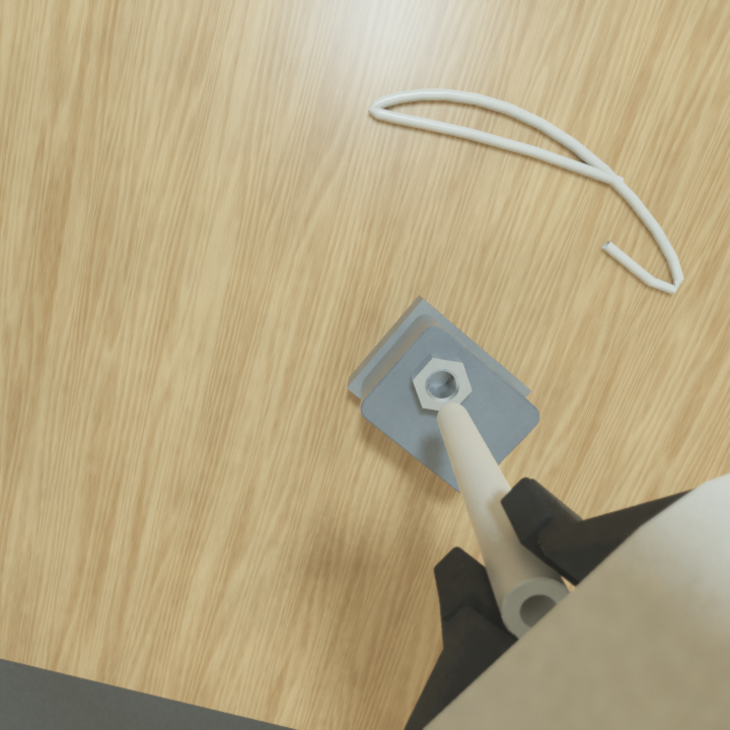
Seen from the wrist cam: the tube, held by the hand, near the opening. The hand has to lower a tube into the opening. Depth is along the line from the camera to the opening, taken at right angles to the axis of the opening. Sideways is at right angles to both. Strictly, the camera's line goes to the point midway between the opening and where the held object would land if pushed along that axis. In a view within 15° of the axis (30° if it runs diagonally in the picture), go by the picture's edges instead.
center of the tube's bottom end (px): (452, 418)
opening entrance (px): (442, 385)
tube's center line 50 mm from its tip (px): (474, 466)
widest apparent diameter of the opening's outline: 29 px
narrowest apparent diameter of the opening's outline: 27 px
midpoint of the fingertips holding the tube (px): (508, 547)
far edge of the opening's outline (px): (448, 397)
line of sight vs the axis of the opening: 17.6 degrees
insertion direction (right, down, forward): [0.00, -0.23, 0.97]
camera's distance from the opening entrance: 24.1 cm
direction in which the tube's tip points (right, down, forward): [0.04, -0.18, 0.98]
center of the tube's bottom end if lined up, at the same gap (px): (457, 415)
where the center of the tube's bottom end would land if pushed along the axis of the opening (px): (438, 388)
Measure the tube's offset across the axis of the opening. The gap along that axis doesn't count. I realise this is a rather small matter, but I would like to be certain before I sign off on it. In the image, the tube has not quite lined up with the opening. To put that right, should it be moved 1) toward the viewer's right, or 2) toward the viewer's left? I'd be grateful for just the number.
1
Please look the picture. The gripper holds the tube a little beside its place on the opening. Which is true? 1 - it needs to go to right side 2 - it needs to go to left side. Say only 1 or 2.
1
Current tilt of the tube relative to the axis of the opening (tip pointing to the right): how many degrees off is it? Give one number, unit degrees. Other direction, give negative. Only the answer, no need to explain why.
0.4
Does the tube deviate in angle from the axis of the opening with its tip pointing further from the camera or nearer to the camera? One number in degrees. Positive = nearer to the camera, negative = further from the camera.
-3.8
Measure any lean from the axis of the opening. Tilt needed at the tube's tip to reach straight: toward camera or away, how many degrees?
Toward, 3.8°
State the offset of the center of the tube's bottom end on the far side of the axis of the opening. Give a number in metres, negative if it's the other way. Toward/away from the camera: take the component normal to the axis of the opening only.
0.0002
